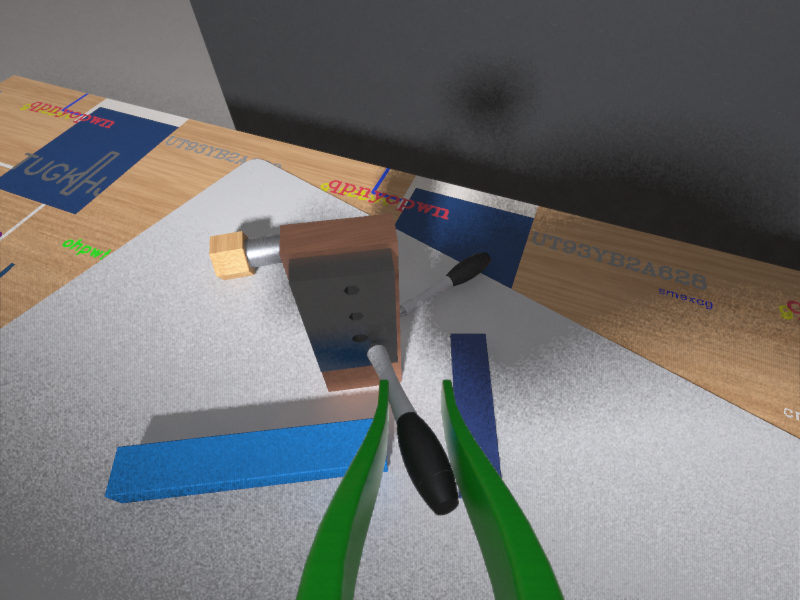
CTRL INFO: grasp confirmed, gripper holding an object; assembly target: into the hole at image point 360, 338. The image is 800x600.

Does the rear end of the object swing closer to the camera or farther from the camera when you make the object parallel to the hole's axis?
farther
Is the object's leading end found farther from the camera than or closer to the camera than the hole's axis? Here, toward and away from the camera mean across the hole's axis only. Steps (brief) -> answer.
Tip at (373, 344), hole at (360, 338)
Gap along the axis ≈ 1.2 mm
Pushed straight in, it lands at (372, 342)
Its miss has a component of 4.9 px farther from the camera
Scale that way ≈ 1.13 px/mm
Offset = 4.9 / 1.13 = 4.3 mm
=> farther
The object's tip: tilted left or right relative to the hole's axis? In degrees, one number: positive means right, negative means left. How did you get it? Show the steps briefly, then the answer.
Tip at (373, 344)
50 mm back along its center line: (411, 429)
If it were straight, that would be at (386, 455)
The difference has a component of 27.0 px right
At about 2.66 px/mm, that's 27.0 / 2.66 = 10.2 mm
Its rear end leans asin(10.2 / 50) = 12° that way, so its tip points left
=> -12
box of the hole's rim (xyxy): [352, 334, 367, 342]
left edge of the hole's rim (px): (352, 339)
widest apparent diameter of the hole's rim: 16 px
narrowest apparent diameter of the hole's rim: 8 px
